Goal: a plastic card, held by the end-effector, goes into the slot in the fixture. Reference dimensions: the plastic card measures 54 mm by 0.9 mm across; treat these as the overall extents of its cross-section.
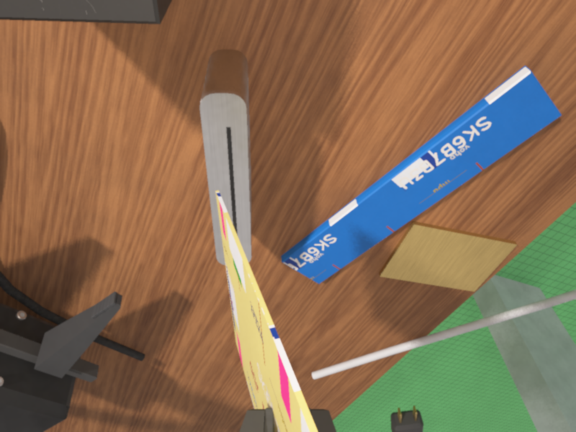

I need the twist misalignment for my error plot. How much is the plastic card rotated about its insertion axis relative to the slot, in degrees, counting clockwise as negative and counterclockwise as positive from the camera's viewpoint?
2°
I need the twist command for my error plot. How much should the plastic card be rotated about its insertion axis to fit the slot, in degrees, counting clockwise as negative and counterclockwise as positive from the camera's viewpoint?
-2°
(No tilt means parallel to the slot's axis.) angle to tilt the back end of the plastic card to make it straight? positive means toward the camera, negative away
-17°
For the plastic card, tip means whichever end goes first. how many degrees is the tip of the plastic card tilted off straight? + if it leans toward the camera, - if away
-17°
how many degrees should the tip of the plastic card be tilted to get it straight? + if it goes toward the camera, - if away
+17°
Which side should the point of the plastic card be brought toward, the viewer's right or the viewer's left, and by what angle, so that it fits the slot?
The viewer's right, 11°
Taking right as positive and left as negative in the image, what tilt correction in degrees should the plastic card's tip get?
11°
